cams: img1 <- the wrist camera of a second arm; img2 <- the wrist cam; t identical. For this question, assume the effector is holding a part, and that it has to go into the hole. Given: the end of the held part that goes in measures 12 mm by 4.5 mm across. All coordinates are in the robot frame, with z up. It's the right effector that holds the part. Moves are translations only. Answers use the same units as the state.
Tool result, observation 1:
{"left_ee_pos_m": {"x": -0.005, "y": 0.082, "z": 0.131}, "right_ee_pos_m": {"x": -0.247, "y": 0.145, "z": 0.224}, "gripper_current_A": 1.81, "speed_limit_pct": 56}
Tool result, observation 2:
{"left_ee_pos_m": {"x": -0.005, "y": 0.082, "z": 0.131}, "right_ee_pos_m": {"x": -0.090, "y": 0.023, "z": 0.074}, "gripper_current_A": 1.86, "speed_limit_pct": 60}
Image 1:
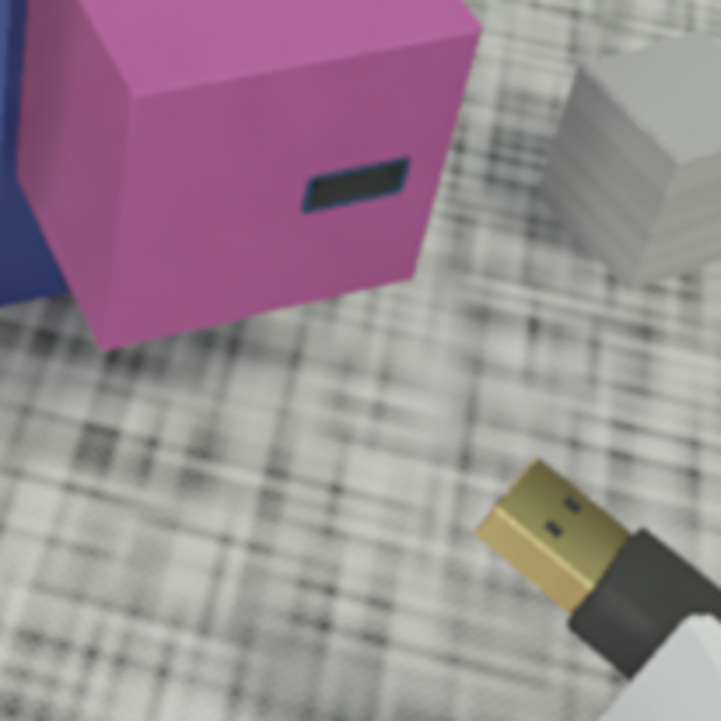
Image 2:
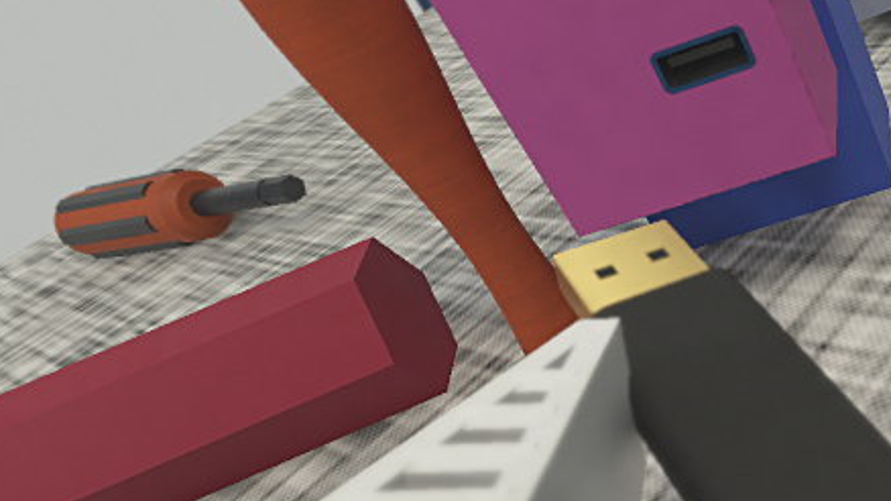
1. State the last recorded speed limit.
60%
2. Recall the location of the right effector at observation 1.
{"x": -0.247, "y": 0.145, "z": 0.224}
